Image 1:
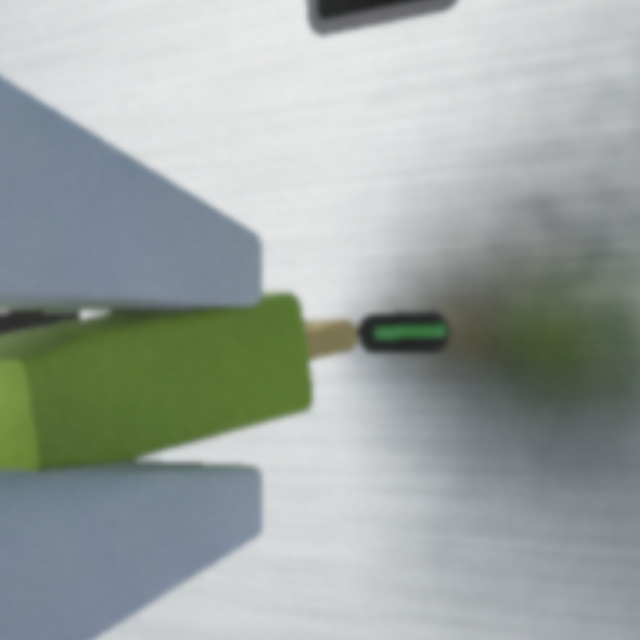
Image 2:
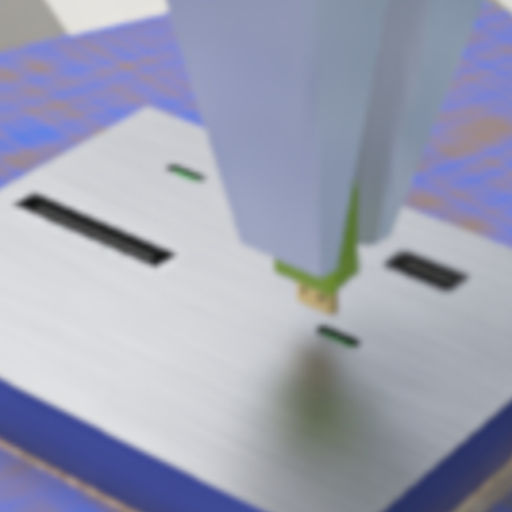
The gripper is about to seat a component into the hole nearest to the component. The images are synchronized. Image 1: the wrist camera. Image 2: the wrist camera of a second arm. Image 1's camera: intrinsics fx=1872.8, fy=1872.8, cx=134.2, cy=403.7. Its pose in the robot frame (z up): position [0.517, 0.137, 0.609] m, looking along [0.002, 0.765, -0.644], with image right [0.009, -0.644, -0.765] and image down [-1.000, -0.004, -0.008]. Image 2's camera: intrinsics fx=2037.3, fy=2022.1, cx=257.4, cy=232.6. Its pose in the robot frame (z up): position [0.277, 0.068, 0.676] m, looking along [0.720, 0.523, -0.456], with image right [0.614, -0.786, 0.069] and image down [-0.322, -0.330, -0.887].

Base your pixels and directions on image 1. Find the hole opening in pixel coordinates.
[402, 332]
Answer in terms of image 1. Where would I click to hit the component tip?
[317, 335]
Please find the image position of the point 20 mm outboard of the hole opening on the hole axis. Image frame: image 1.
[197, 355]
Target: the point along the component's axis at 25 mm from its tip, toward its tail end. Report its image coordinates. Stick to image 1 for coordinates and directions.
[49, 399]
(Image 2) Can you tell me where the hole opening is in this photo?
[337, 336]
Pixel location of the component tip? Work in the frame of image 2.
[317, 306]
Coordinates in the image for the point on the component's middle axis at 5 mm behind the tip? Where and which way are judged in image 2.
[316, 282]
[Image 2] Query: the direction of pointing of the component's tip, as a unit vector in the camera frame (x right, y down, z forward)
[0.05, 0.81, 0.59]
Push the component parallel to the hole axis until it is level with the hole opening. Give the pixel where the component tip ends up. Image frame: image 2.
[317, 326]
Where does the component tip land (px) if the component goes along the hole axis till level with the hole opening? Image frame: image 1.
[356, 331]
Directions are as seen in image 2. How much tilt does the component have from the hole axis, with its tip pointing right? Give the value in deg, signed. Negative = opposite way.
3.0
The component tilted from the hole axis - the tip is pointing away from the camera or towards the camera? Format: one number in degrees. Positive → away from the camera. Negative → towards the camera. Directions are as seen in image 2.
4.3
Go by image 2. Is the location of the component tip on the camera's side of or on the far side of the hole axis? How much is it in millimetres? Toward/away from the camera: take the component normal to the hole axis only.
Far side, 2.8 mm
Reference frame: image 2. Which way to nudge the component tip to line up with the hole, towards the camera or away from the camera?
Towards
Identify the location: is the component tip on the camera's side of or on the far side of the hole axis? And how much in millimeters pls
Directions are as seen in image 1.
Far side, 4.4 mm
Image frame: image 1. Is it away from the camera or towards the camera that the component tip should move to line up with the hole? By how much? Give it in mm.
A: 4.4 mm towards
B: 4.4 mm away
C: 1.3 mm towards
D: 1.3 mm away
A
